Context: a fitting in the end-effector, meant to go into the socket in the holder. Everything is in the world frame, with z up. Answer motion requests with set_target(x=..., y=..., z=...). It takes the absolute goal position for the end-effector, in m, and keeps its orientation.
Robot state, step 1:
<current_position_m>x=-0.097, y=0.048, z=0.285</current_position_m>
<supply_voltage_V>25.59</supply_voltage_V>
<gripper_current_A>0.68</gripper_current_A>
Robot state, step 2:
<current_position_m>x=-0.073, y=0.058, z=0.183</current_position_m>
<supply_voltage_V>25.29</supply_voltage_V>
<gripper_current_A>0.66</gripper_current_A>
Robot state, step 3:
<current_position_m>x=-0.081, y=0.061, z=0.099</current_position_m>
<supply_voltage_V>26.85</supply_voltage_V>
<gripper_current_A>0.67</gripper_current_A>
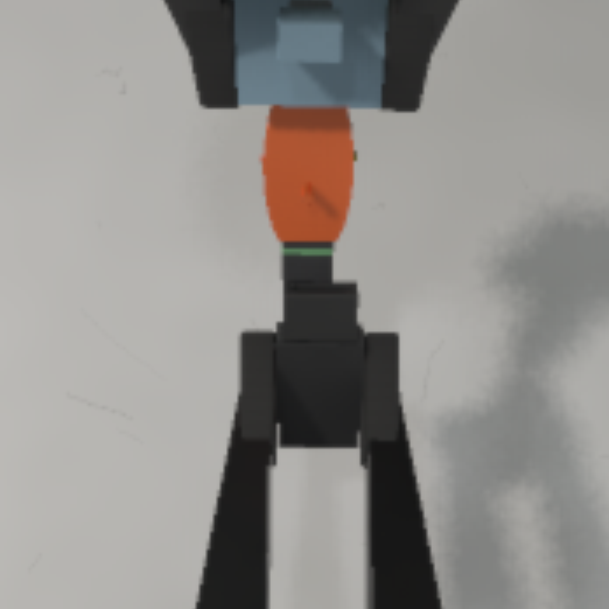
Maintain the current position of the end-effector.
set_target(x=-0.081, y=0.061, z=0.099)
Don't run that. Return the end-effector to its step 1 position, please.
set_target(x=-0.097, y=0.048, z=0.285)
